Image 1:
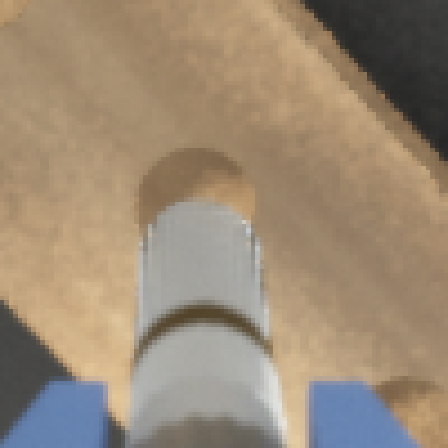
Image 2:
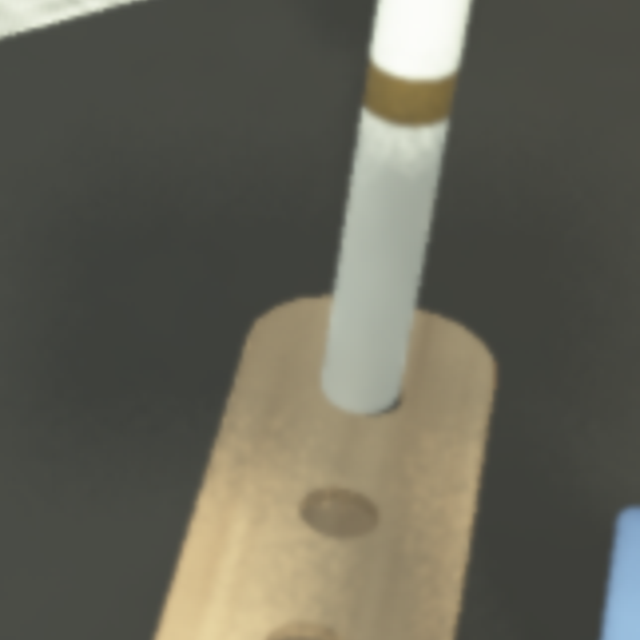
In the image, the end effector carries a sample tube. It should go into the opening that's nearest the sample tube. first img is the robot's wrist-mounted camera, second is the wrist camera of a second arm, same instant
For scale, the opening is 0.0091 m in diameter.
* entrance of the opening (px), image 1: [195, 207]
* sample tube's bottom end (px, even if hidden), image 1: [199, 255]
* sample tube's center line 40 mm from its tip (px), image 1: [204, 396]
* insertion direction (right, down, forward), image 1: [0.00, -0.25, 0.97]
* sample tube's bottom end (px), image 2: [359, 392]
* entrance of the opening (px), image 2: [339, 512]
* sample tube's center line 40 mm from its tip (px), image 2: [414, 57]
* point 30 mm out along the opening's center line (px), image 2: [376, 288]
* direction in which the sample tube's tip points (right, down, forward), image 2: [-0.03, 0.77, 0.64]
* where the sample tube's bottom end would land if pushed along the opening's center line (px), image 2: [338, 514]
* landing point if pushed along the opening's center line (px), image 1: [198, 211]
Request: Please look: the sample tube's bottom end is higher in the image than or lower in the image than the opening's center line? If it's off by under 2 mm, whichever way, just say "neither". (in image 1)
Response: neither
